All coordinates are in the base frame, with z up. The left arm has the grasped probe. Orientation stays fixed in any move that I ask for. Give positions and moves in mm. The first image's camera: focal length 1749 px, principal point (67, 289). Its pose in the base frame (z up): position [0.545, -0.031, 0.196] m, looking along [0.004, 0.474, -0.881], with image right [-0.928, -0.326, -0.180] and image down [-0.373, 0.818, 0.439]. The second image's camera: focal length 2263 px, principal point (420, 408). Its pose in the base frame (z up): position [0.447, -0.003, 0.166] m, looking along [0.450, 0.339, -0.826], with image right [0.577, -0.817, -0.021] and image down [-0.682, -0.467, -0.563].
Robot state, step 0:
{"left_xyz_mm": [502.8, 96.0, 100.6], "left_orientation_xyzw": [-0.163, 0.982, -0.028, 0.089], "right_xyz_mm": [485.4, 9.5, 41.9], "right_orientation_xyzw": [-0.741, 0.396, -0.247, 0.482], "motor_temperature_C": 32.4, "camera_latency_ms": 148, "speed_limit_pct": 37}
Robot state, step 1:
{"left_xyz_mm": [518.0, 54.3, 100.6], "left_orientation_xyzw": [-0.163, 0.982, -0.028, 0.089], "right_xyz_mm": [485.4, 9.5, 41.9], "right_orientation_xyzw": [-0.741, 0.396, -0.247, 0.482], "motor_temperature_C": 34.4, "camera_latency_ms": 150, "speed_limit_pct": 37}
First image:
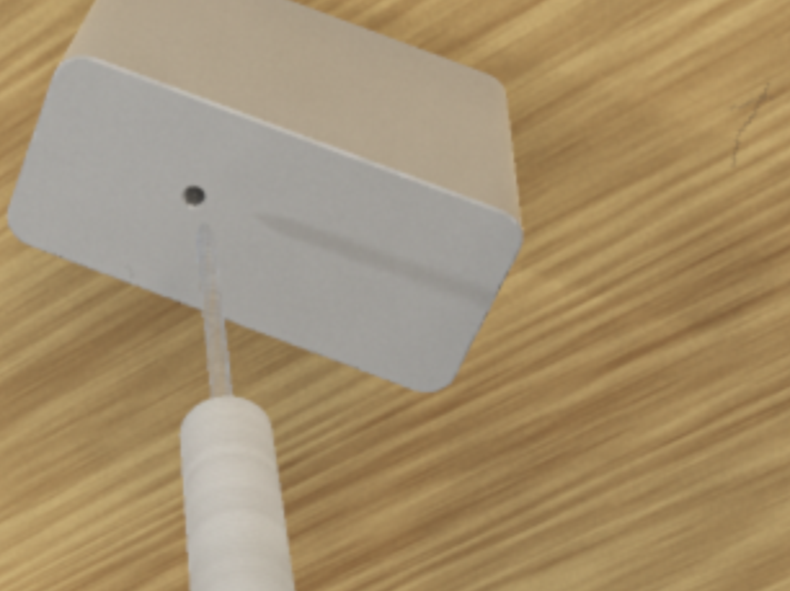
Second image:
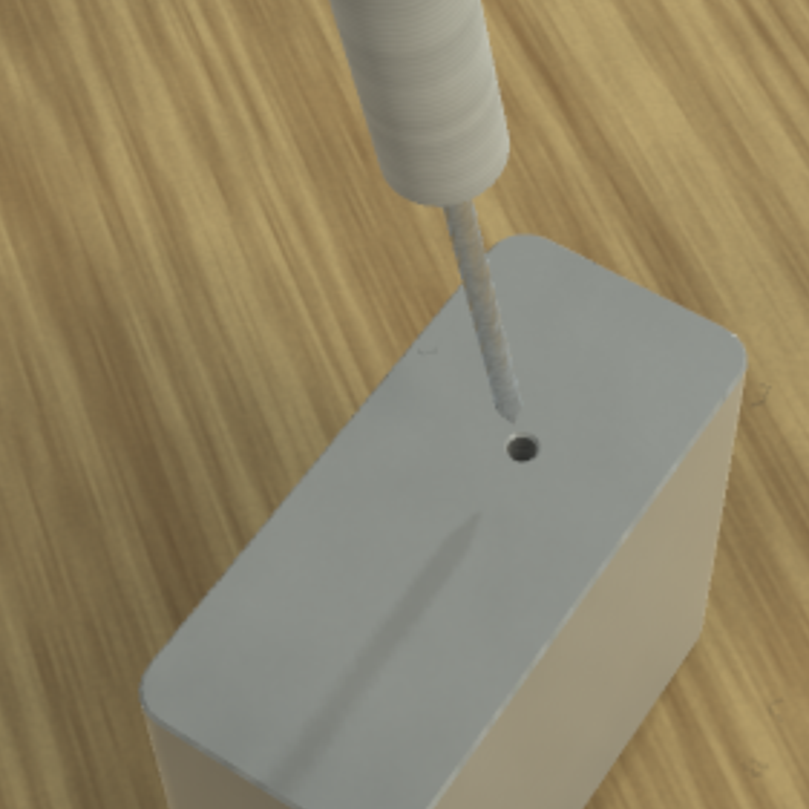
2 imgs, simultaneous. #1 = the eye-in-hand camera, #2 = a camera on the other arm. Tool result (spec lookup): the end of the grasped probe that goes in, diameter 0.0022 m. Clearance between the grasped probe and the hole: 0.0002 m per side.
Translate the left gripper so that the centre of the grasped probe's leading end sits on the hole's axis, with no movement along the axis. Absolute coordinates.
[519.9, 54.6, 100.6]

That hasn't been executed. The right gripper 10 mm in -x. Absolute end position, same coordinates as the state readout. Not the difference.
[475.4, 9.5, 41.9]

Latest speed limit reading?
37%
